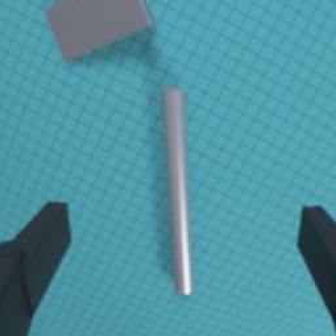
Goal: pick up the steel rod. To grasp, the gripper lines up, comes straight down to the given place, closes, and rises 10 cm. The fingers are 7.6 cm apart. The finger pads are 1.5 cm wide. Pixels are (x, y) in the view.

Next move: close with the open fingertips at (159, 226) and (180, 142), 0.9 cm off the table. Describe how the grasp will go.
A finger hits the steel rod on the way in.
